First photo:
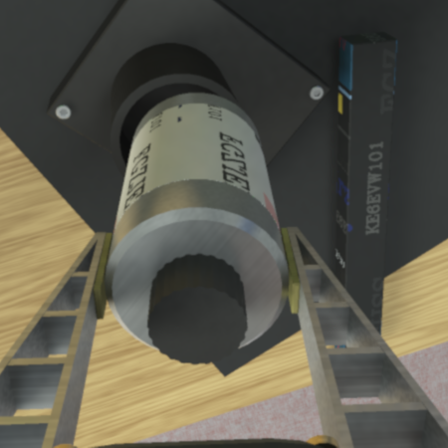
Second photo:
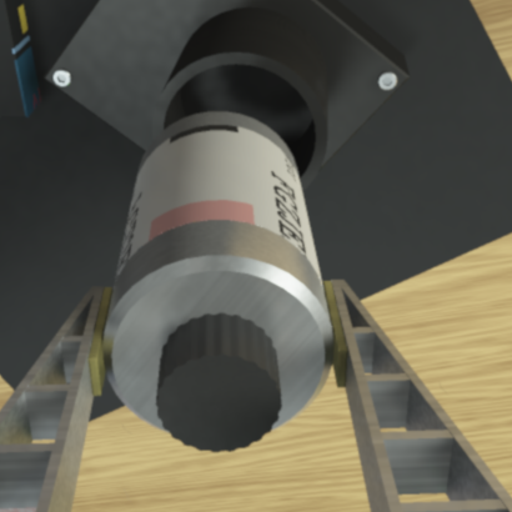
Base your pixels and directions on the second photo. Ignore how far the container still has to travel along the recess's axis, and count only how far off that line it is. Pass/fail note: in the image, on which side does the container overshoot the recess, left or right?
Left
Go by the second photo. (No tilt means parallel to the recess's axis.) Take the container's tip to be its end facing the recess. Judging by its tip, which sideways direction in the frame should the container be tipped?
Right
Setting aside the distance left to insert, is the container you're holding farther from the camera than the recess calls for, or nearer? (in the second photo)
Farther
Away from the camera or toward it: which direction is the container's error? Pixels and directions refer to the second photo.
Away from the camera.
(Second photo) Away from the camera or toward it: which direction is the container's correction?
Toward the camera.
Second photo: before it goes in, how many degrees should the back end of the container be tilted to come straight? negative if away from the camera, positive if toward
-4°
